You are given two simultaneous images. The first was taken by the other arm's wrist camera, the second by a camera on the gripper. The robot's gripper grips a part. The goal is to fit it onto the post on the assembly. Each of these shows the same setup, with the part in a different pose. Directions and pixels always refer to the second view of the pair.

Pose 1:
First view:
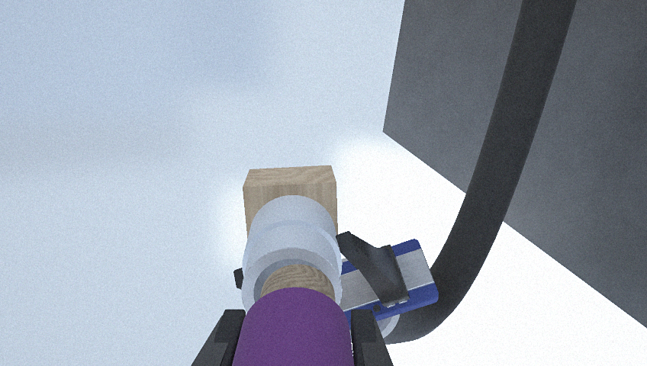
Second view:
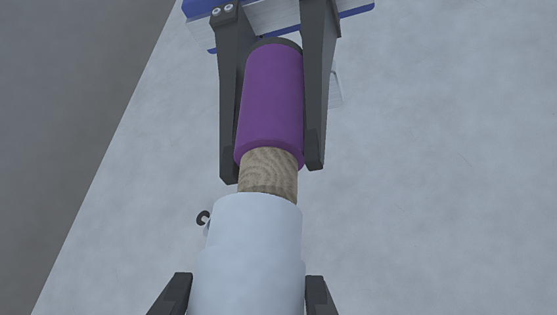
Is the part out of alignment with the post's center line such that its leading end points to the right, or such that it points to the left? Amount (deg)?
right, 2.0 degrees
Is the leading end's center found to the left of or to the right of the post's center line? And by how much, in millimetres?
left, 3.2 mm
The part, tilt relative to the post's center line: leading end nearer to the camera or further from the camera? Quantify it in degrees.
nearer, 0.7 degrees

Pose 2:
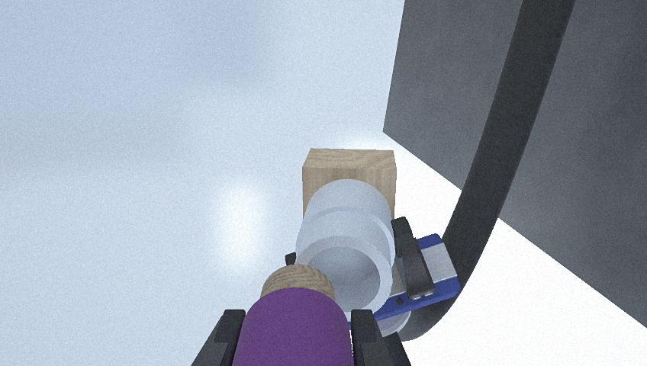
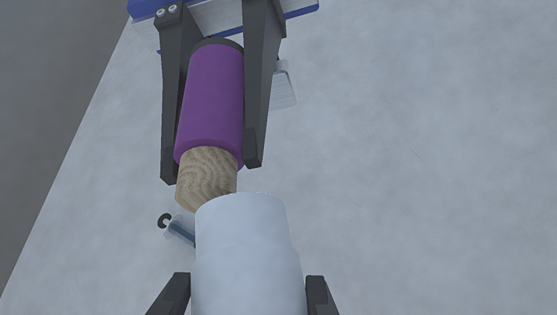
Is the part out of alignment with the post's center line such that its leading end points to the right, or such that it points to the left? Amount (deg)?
left, 7.7 degrees
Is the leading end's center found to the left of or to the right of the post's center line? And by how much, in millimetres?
right, 15.1 mm
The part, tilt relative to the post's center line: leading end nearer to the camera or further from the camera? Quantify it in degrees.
nearer, 0.3 degrees

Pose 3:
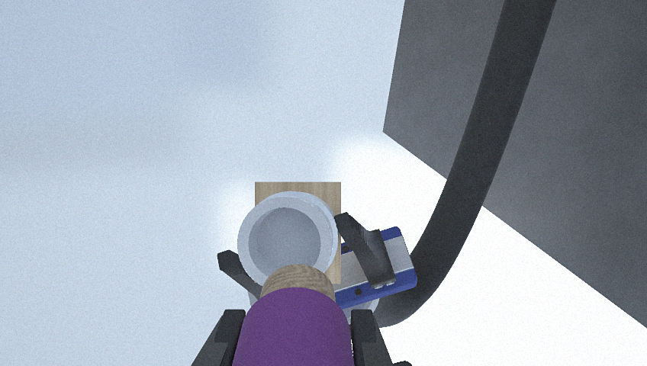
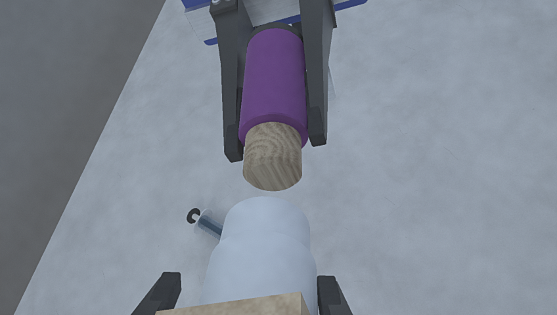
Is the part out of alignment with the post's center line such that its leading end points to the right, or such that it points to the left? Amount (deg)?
right, 2.7 degrees
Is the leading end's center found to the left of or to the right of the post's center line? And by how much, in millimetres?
left, 1.6 mm
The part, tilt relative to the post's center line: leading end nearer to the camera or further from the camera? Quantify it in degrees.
further, 18.5 degrees

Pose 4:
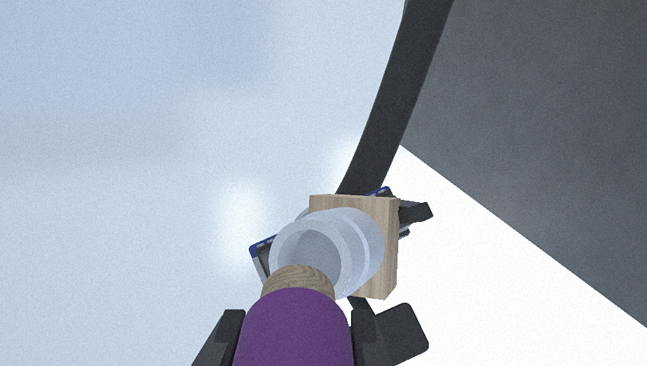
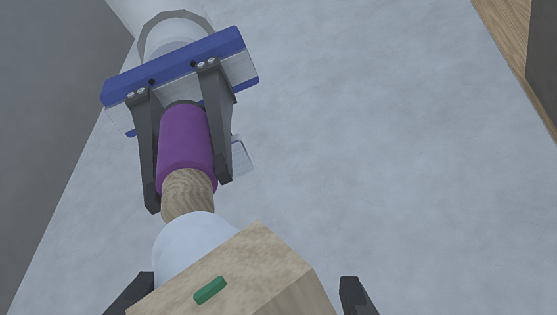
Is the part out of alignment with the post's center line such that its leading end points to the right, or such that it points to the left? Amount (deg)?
left, 12.0 degrees
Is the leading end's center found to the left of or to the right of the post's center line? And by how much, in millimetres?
right, 2.7 mm
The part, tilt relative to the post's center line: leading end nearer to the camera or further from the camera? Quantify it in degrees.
further, 24.0 degrees

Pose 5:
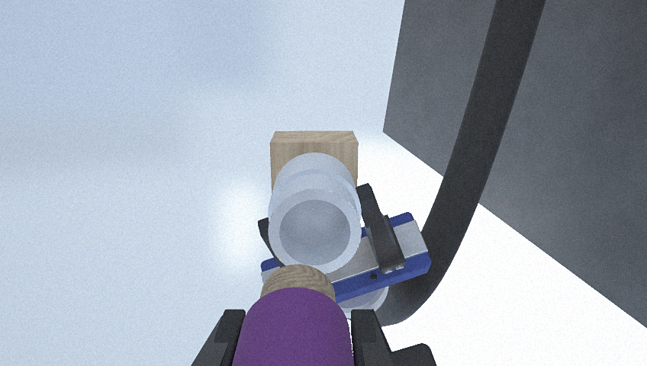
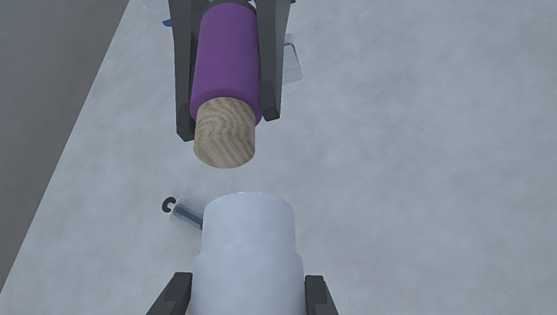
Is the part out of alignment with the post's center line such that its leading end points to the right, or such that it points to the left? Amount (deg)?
0.0 degrees
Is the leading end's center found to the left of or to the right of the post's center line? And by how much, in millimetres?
right, 11.0 mm
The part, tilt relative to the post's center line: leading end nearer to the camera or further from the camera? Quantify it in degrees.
0.0 degrees
